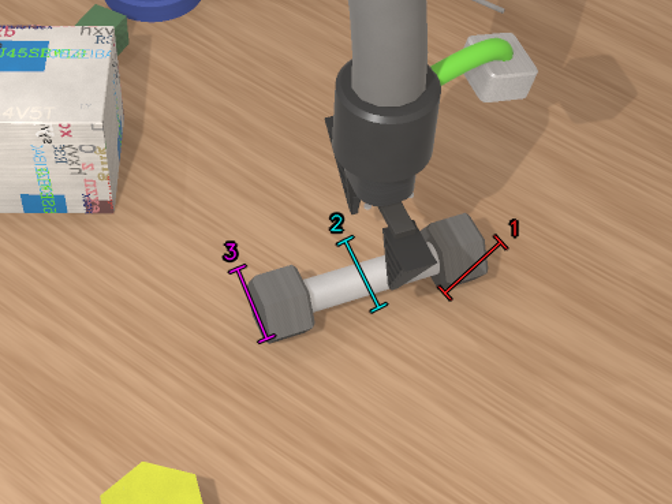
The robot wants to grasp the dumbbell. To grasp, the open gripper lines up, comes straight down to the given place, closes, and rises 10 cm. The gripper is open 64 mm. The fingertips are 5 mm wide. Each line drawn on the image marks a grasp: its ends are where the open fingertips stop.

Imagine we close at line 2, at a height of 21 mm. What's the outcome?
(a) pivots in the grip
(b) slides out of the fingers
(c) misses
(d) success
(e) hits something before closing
d
